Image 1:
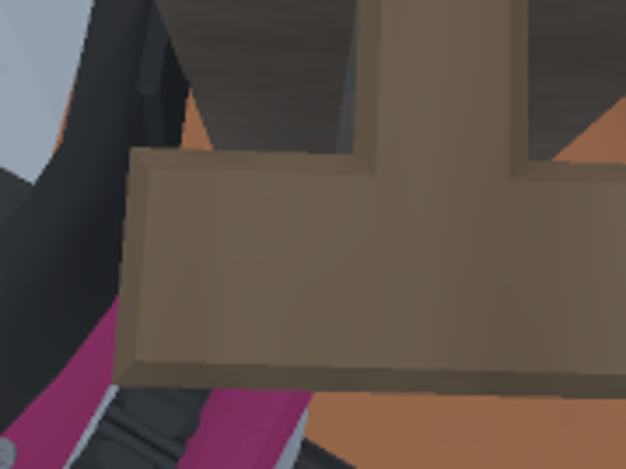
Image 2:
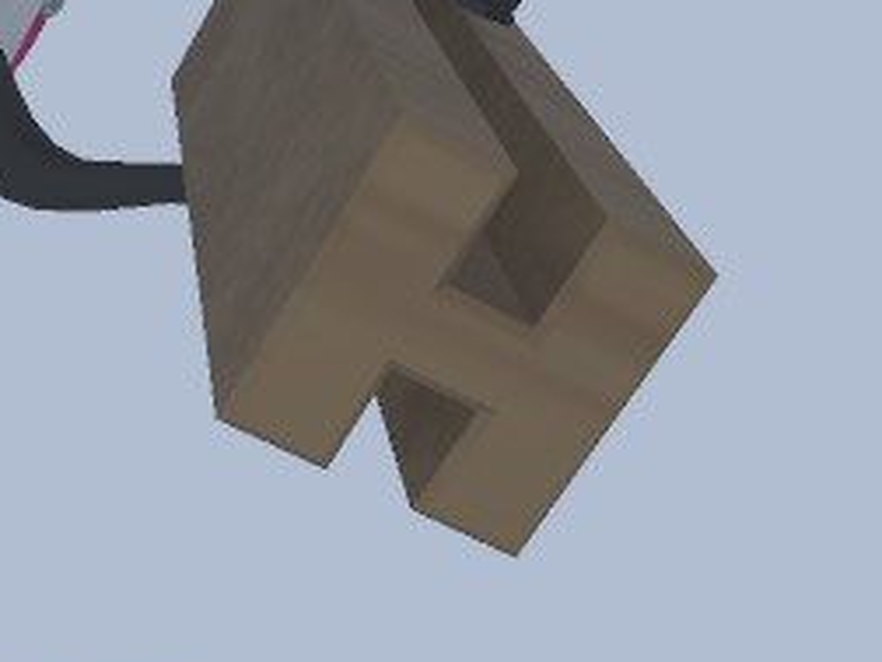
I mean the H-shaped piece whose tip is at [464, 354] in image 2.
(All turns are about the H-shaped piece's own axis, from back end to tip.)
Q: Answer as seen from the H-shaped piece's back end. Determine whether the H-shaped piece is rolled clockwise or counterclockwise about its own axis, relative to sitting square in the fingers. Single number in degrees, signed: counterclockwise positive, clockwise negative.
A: -1
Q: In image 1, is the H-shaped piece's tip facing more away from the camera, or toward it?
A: Away
